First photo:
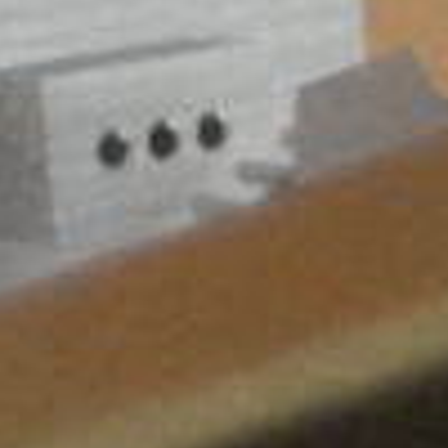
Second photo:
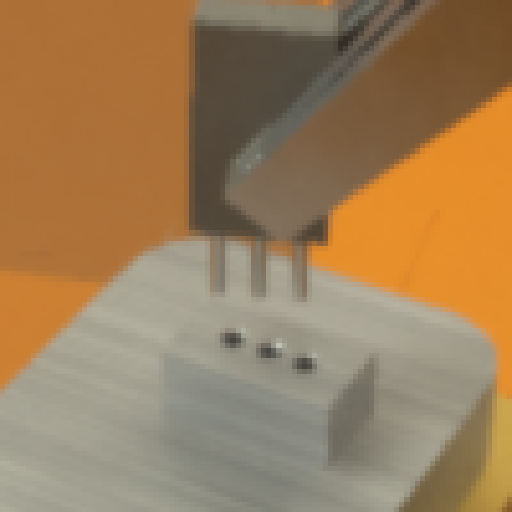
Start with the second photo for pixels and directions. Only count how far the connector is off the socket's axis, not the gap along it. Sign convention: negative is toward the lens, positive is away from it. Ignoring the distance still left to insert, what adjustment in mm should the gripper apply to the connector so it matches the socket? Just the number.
-2.6
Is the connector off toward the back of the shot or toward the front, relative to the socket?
Toward the back
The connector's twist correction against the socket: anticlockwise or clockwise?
The twist correction is clockwise.
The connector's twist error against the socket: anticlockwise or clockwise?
The twist error is anticlockwise.
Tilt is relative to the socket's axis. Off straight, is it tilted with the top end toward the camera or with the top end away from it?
Top away
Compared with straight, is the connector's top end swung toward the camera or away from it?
The top end is swung away from the camera.
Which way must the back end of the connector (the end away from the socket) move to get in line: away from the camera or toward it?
Toward it
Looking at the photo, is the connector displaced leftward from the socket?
Yes
